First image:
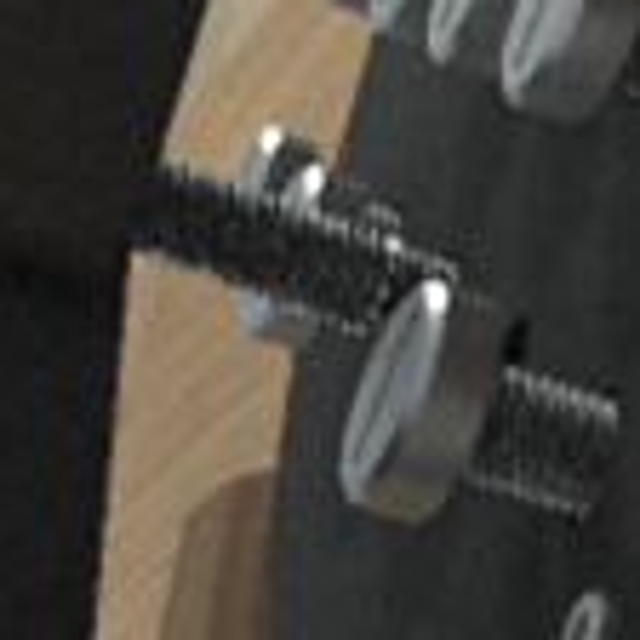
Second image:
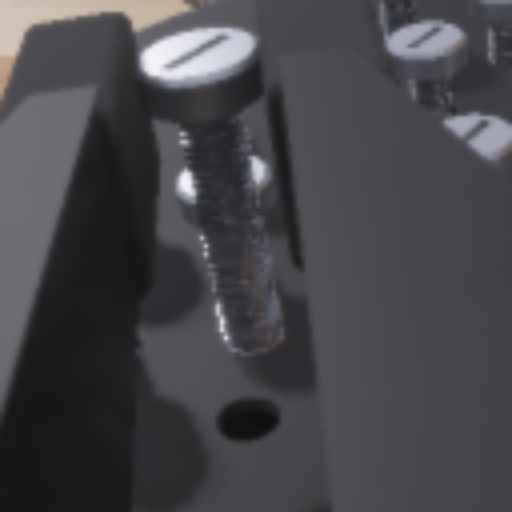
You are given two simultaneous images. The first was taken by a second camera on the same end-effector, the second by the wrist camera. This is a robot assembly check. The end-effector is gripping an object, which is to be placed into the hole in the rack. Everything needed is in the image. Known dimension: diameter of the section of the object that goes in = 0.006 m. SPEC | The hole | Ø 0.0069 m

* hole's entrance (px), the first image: [504, 370]
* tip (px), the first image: [379, 287]
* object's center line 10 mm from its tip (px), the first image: [224, 231]
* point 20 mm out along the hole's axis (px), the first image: [199, 265]
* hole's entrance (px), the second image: [248, 418]
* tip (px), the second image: [254, 338]
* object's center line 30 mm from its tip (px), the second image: [198, 61]
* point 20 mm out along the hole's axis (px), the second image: [216, 260]
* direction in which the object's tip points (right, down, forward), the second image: [0.18, 0.90, 0.40]
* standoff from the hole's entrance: 9.5 mm
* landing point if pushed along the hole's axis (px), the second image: [268, 409]
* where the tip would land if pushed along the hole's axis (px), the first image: [521, 336]
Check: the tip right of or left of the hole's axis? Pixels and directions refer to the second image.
right
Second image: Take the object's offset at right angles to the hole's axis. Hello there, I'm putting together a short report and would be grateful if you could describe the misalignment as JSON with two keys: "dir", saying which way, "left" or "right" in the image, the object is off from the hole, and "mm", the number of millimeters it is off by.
{"dir": "right", "mm": 2.2}
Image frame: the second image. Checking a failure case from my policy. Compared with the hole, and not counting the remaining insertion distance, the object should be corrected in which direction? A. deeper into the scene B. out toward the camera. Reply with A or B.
B
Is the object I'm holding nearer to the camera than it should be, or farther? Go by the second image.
It's farther than it should be.
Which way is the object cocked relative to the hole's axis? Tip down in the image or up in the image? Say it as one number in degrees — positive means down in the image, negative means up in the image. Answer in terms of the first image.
1
